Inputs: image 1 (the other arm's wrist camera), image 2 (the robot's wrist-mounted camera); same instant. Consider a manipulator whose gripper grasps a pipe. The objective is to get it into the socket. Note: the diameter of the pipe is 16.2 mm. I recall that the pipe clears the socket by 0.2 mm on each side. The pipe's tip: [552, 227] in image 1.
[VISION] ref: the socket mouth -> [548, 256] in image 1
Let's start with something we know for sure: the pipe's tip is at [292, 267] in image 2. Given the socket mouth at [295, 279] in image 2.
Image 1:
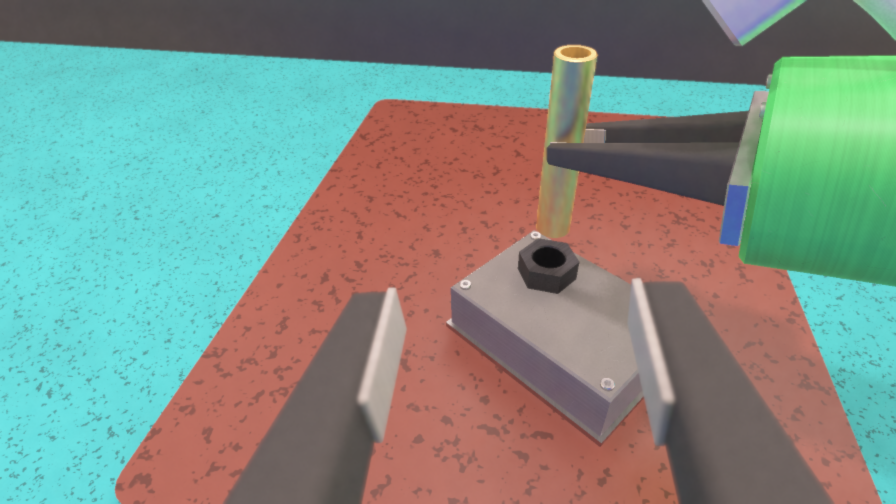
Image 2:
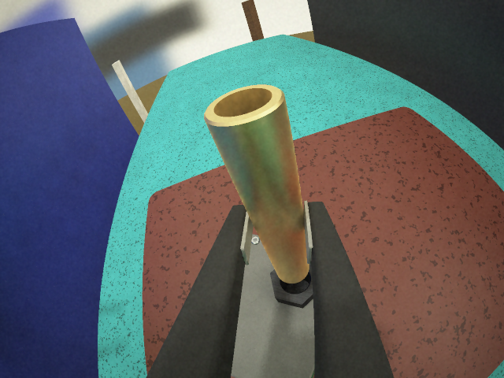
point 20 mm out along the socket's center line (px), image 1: [552, 225]
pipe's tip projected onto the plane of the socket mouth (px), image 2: [295, 279]
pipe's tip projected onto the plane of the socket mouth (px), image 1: [549, 256]
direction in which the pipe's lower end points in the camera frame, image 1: [0.03, 0.76, 0.65]
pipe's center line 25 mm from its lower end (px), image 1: [558, 184]

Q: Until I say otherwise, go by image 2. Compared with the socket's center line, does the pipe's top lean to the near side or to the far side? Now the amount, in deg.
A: 0°

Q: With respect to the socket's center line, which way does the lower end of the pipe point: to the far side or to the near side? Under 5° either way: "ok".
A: ok

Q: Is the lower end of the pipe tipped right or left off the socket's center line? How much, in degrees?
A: 0°
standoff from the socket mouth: 18.8 mm
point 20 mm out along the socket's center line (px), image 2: [292, 266]
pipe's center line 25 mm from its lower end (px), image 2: [286, 245]
